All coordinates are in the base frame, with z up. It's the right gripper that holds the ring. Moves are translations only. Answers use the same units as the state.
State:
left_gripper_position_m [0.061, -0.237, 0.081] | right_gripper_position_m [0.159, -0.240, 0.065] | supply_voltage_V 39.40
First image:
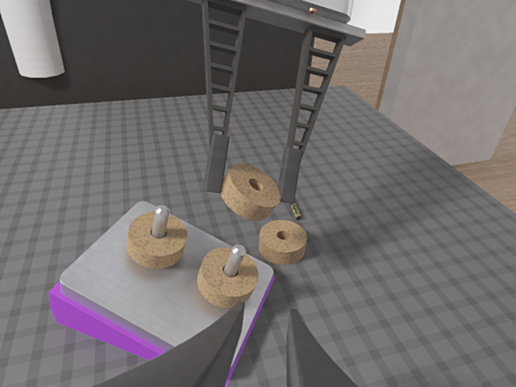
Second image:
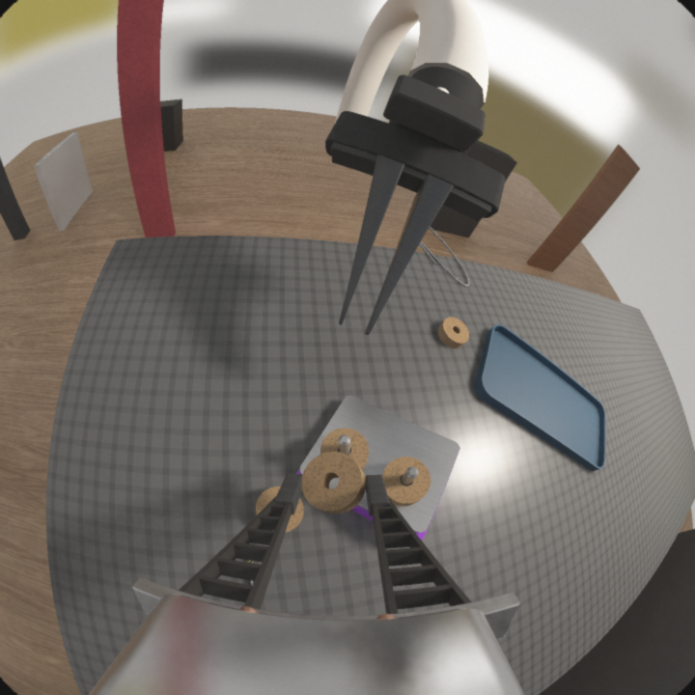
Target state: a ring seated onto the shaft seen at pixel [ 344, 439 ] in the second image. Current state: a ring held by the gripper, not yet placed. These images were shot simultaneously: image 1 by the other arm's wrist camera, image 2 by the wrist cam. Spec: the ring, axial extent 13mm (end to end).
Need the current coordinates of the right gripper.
[0.159, -0.240, 0.065]

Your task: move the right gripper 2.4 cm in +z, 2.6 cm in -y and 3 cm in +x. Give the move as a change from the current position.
[0.030, -0.026, 0.024]
